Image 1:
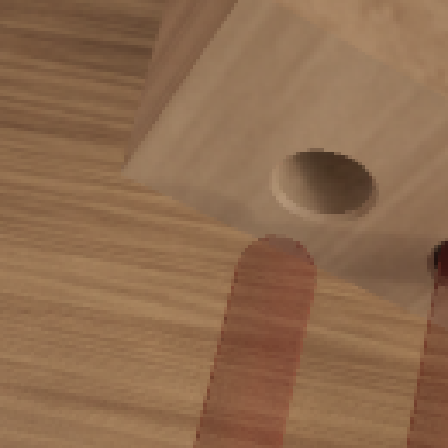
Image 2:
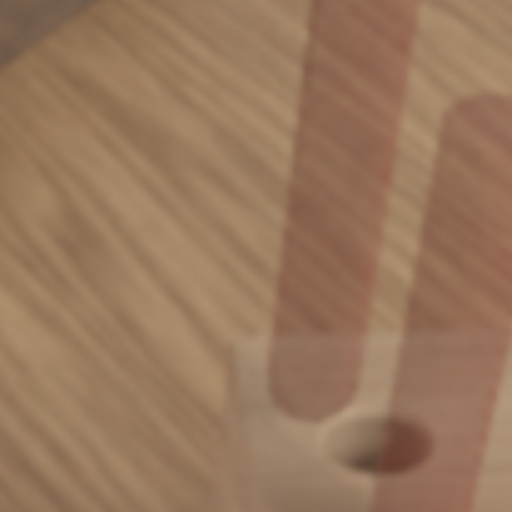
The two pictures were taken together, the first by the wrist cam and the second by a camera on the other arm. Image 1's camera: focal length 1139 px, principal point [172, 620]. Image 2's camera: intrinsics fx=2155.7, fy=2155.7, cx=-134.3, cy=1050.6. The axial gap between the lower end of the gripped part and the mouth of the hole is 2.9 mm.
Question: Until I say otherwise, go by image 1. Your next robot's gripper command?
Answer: Shift the gripped part 2.8 mm to the right and 6.1 mm nearer to the camera. Then guide it straight in.
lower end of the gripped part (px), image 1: [283, 243]
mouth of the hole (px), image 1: [323, 188]
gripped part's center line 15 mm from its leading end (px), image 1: [253, 373]
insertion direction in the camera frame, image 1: [0.21, -0.94, 0.27]
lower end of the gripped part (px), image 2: [308, 413]
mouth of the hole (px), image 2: [376, 439]
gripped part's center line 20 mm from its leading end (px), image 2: [335, 214]
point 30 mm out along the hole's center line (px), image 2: [432, 135]
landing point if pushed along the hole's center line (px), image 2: [304, 439]
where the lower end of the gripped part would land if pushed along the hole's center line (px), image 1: [288, 219]
